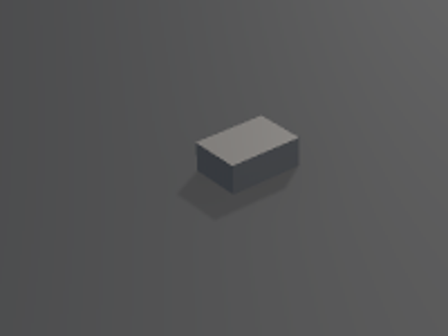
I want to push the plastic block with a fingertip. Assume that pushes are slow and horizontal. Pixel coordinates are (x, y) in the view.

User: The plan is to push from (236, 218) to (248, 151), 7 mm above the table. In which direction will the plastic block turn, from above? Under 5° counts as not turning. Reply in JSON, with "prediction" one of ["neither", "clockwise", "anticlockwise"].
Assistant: {"prediction": "clockwise"}
